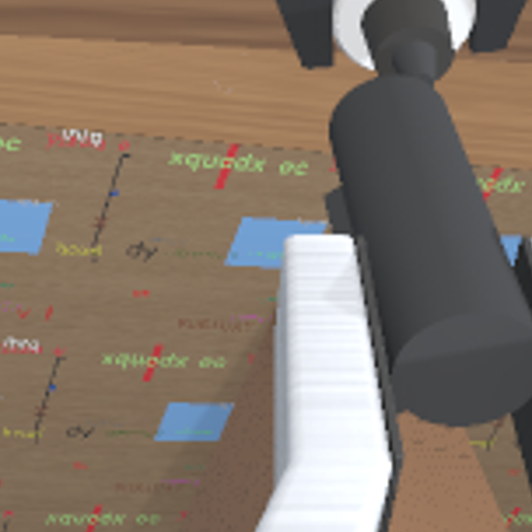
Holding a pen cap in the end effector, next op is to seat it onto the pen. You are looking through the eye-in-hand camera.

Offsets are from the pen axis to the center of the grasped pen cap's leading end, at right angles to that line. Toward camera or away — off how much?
4.0 mm away from the camera.
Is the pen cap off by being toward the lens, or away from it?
Away from the lens, 4.0 mm.
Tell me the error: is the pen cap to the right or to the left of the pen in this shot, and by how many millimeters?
To the left, 5.1 millimeters
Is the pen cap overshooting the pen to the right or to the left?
left
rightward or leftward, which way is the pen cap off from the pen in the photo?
leftward
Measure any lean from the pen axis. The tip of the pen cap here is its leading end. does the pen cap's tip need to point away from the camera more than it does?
no
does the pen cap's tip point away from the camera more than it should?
yes
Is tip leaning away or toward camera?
away
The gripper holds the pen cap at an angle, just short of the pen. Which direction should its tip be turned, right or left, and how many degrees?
Right, 3 degrees
